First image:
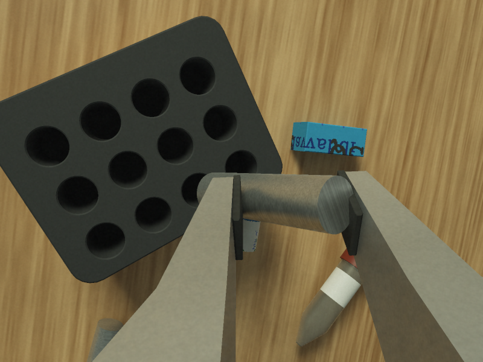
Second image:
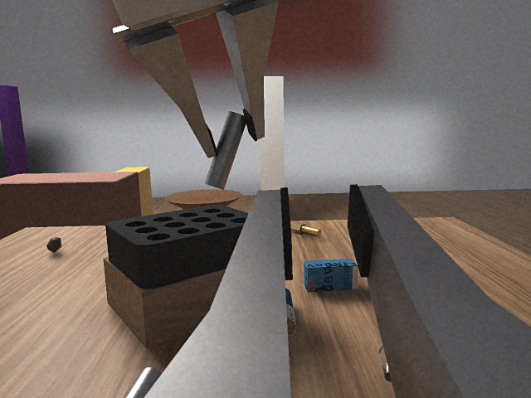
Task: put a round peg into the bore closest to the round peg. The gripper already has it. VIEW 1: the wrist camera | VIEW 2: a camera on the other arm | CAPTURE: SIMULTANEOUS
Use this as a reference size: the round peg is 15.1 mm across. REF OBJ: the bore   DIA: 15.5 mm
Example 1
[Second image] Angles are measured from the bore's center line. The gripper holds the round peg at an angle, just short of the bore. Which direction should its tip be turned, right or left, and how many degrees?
Right, 21 degrees
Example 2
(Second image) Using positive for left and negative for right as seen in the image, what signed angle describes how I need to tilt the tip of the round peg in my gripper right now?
-21°
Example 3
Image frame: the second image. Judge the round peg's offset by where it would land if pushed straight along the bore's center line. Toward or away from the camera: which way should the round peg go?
Toward the camera
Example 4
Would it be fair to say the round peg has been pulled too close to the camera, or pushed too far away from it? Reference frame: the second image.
pushed
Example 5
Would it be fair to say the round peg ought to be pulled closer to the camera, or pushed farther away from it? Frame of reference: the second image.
pulled
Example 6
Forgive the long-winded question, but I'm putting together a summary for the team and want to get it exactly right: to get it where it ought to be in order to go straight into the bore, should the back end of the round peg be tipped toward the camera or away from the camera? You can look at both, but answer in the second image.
Toward
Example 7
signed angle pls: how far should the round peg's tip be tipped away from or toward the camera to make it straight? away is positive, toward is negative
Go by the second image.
+6°
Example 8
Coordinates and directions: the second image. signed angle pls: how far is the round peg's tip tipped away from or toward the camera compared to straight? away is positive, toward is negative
-6°
